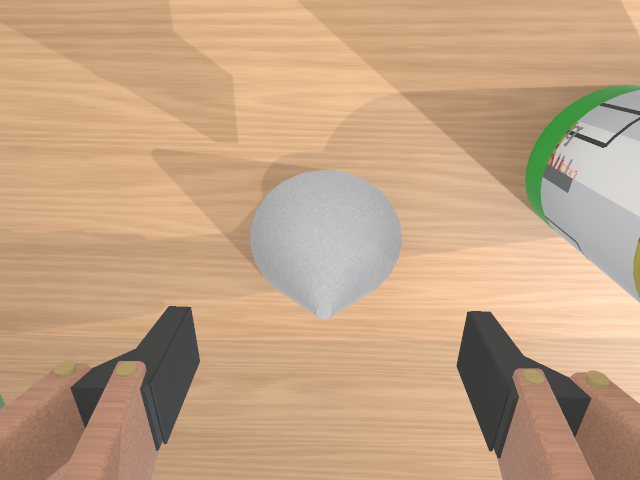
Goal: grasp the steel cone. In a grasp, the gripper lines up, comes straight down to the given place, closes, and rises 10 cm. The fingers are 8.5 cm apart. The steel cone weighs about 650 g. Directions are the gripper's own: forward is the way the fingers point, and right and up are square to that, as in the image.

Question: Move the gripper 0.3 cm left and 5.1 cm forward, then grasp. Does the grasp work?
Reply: No

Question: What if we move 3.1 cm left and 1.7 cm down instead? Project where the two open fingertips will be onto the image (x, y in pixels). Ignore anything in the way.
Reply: (112, 372) and (361, 377)

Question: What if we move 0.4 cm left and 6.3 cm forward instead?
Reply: (228, 245) and (413, 248)
